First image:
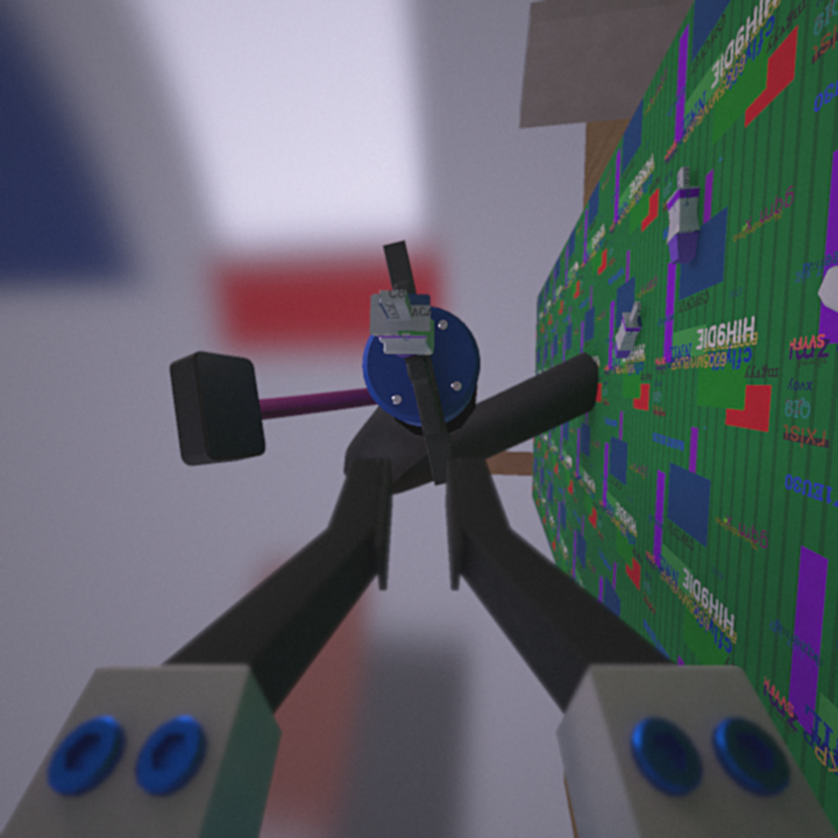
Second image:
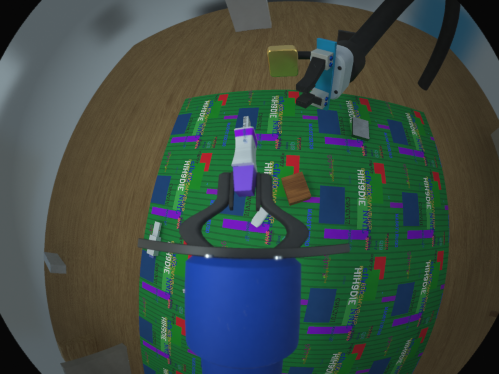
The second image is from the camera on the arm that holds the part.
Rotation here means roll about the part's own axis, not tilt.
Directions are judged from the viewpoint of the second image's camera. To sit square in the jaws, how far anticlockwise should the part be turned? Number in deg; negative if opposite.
-13.7
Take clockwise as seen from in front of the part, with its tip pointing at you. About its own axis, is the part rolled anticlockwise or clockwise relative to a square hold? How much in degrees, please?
Clockwise, 13.7°
